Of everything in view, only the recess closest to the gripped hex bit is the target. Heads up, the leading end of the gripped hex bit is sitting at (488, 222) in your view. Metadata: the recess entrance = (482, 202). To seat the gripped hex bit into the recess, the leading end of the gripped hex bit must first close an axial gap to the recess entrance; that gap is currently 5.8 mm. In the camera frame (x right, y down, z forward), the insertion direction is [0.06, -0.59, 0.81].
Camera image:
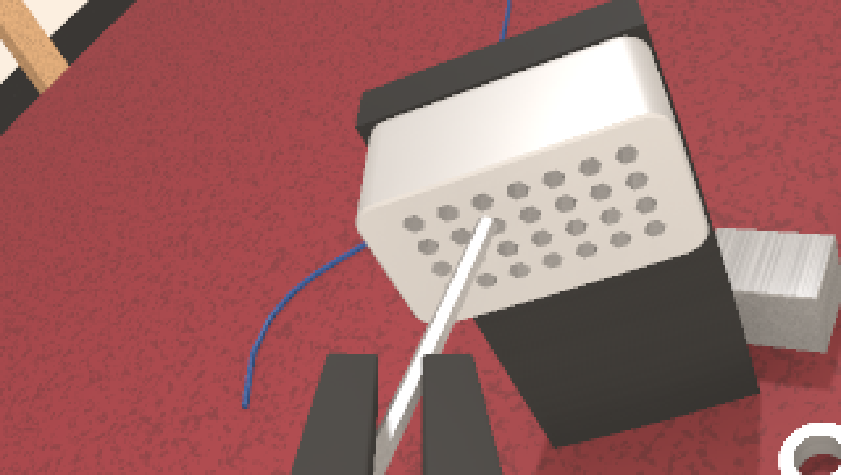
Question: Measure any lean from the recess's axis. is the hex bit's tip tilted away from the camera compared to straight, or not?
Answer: no
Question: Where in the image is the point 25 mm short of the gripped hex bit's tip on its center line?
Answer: (449, 307)
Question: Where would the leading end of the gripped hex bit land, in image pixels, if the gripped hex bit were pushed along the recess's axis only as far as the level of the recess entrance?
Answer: (487, 206)
